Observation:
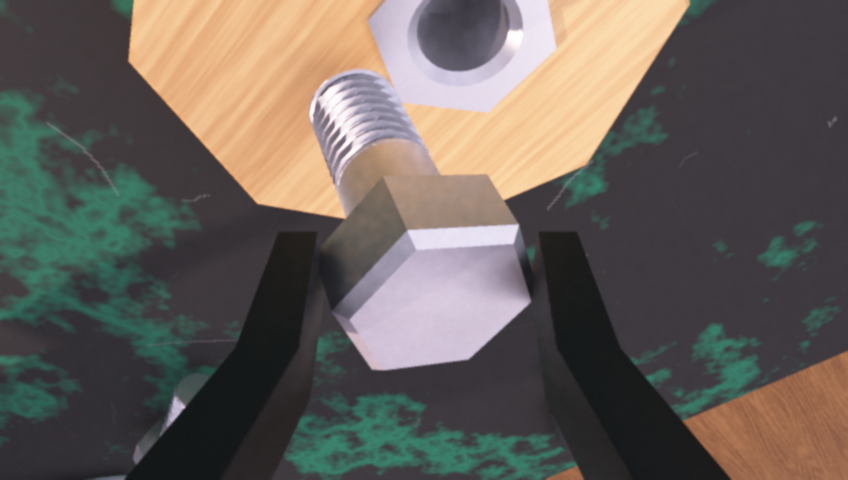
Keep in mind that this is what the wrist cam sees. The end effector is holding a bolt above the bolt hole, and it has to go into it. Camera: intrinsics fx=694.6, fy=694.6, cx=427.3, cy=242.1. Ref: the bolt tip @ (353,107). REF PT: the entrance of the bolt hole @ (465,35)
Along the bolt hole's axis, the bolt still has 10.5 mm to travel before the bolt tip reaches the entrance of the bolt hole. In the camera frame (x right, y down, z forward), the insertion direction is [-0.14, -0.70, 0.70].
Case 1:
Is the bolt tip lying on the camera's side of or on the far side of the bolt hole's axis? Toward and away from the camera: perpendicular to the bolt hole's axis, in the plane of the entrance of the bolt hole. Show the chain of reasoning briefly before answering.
Tip at (353,107), bolt hole at (465,35)
Gap along the axis ≈ 10.5 mm
Pushed straight in, it lands at (349,74)
Its miss has a component of 10.9 px away from the camera
Scale that way ≈ 4.86 px/mm
Offset = 10.9 / 4.86 = 2.2 mm
Answer: far side
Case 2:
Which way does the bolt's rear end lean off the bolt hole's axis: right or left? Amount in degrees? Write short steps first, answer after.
Tip at (353,107)
30 mm back along its center line: (403,217)
If it were straight, that would be at (367,225)
The difference has a component of 36.5 px right
At about 6.9 px/mm, that's 36.5 / 6.9 = 5.3 mm
Its rear end leans asin(5.3 / 30) = 10° that way, so its tip points left
Answer: right, 10°
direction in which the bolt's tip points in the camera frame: [-0.31, -0.66, 0.68]
